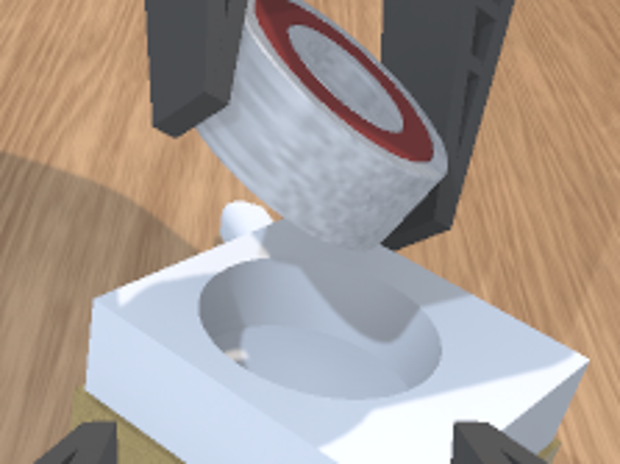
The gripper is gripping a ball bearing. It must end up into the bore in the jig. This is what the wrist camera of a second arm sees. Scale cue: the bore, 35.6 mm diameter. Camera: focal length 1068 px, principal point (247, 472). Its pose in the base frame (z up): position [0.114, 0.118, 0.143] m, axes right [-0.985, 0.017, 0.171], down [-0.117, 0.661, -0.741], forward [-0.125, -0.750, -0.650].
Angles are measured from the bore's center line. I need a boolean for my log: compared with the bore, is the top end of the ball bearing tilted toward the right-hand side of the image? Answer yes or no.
yes

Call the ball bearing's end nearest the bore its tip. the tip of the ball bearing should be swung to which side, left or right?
right

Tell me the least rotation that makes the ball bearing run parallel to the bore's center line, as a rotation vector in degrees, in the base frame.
[2, 27, 0]

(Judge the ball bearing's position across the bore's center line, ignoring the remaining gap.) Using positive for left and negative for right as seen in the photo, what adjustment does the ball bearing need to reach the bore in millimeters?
-10.1 mm

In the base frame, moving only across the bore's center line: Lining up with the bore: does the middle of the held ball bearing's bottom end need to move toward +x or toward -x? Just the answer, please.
-x

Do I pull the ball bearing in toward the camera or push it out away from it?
Pull it in toward the camera, 3.7 mm.

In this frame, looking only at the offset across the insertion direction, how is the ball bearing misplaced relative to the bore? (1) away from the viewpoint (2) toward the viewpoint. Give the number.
1
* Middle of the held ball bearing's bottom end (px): (285, 153)
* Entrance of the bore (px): (321, 322)
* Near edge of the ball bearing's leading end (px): (271, 207)
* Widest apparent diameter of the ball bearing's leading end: 265 px
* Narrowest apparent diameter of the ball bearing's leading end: 93 px
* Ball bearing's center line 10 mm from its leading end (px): (333, 95)
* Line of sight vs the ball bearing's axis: 70.1°
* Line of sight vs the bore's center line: 58.2°
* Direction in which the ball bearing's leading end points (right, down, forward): [-0.60, 0.58, 0.55]
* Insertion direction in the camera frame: [-0.17, 0.74, 0.65]

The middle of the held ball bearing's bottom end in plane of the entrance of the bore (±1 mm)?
No
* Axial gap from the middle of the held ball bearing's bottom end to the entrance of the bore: 21.9 mm
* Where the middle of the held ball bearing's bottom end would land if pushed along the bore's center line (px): (256, 293)
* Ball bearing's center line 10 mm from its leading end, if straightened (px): (300, 79)
